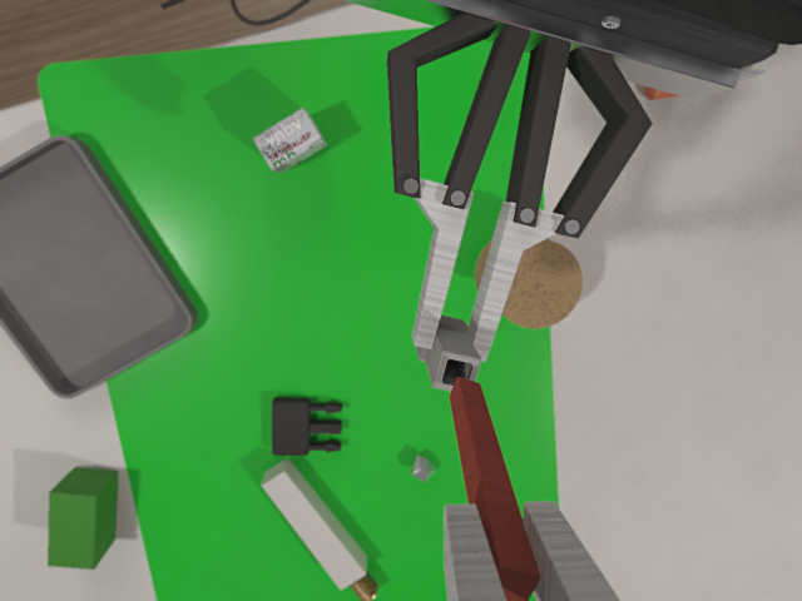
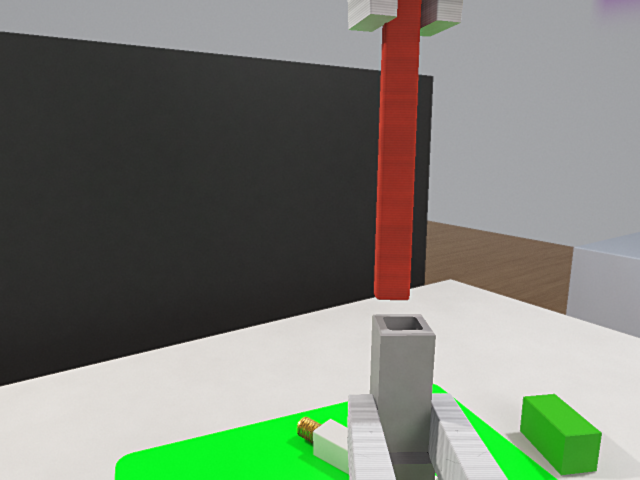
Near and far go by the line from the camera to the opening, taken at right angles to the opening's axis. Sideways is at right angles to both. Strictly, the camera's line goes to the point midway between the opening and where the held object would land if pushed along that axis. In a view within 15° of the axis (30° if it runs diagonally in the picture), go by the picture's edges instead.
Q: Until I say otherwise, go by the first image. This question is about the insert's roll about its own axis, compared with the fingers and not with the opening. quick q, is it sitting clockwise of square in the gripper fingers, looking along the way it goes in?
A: yes
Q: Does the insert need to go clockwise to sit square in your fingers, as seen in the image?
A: No
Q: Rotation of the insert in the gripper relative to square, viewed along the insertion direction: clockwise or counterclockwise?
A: Clockwise
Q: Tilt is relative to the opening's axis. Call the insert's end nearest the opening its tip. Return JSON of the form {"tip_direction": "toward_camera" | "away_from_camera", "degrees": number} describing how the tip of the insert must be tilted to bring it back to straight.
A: {"tip_direction": "away_from_camera", "degrees": 5}
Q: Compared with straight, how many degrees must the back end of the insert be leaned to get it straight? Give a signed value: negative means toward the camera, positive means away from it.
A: -5°
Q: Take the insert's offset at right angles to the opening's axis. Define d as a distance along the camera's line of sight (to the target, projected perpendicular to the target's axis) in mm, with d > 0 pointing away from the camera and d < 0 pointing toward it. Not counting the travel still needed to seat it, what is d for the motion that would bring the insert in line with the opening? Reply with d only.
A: -4
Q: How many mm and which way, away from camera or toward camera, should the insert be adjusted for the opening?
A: 4 mm toward the camera.
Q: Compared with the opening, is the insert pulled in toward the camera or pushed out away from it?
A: Pushed out
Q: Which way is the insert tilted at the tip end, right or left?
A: Right
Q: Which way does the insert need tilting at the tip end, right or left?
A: Left
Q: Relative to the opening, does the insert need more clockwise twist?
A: No.
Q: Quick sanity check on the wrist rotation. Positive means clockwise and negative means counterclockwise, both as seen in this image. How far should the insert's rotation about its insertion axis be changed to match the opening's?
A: -5°
